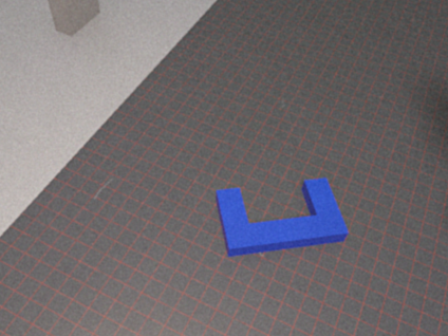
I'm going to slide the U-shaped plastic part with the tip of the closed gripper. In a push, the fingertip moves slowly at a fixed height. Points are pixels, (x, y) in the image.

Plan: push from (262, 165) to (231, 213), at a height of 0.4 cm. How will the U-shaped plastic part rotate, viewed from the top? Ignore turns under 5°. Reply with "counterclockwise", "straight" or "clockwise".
counterclockwise

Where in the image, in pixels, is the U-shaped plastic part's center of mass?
(281, 221)
